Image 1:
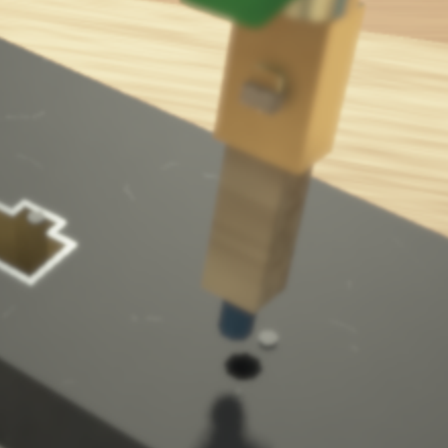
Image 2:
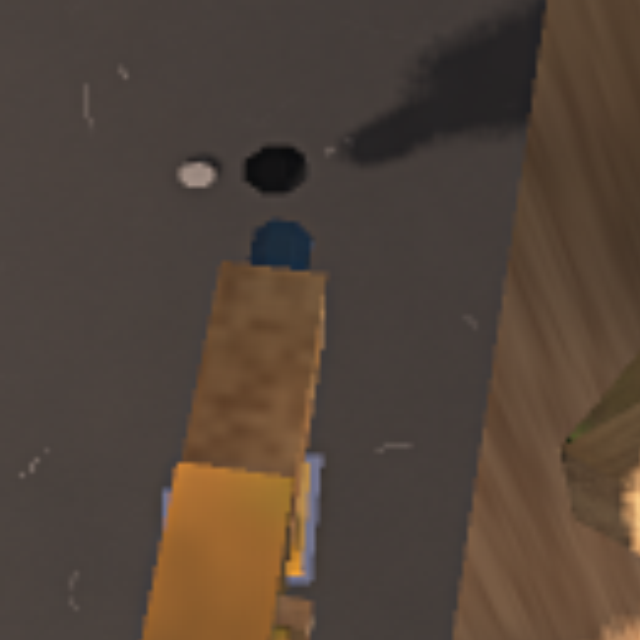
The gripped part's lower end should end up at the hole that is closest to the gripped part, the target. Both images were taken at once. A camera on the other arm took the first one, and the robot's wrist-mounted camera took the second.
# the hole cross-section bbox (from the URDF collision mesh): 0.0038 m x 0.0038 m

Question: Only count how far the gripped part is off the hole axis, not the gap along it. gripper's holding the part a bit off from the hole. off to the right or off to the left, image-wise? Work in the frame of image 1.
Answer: to the left
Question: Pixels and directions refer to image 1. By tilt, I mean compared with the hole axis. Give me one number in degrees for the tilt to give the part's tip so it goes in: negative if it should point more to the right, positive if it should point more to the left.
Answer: -5.2°
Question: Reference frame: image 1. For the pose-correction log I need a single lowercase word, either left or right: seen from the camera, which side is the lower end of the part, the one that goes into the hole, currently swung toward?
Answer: left
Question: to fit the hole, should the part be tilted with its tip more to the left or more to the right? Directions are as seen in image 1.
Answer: right
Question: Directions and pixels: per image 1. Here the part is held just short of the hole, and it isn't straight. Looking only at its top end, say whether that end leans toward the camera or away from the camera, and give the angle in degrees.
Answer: Away from the camera, 10.5°
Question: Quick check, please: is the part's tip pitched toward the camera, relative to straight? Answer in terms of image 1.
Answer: Yes
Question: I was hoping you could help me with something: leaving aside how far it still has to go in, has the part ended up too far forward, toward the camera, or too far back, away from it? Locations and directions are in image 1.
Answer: back
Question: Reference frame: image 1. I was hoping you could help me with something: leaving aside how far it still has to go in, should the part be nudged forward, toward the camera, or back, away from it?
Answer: forward
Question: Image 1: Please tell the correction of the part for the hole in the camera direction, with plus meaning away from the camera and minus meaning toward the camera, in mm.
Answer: -0.6 mm
